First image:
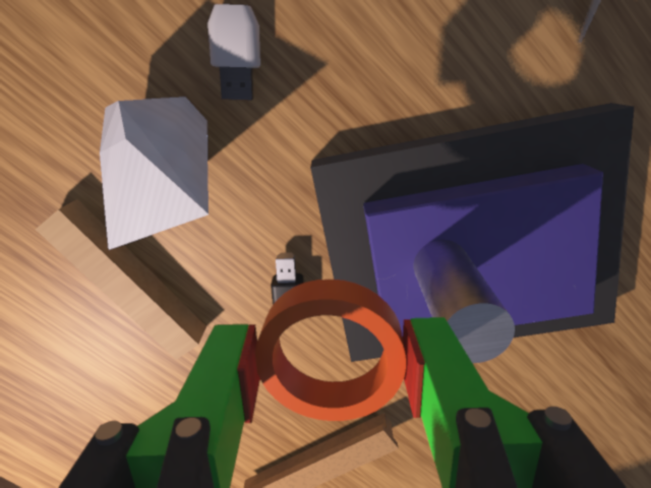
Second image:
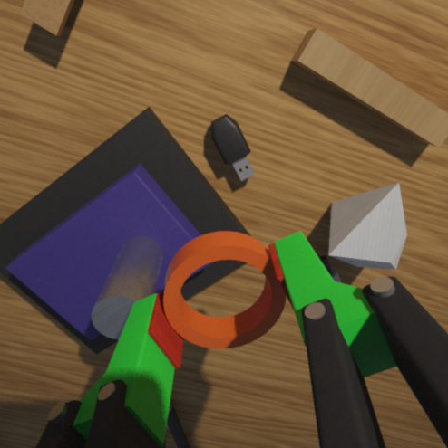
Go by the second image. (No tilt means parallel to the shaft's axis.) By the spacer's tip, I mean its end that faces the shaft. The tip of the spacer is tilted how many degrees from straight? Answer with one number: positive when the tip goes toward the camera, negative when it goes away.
-2.5°

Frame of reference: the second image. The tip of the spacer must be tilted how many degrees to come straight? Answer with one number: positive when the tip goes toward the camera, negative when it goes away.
+2.5°

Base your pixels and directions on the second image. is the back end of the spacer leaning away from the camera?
no

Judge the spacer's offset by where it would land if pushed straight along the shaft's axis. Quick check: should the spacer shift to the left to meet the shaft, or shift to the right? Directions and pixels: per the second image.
It should shift to the left.

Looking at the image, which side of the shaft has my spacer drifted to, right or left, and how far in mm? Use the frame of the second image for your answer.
Right, 35.0 mm

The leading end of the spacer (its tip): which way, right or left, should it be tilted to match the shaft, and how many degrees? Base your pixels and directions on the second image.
Right, 3.0°

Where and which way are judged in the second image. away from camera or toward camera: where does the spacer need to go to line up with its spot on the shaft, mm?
away from camera, 25.3 mm

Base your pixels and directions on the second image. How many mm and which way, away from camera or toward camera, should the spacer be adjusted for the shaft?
25.3 mm away from the camera.

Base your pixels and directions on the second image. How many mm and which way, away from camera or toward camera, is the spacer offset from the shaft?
25.3 mm toward the camera.
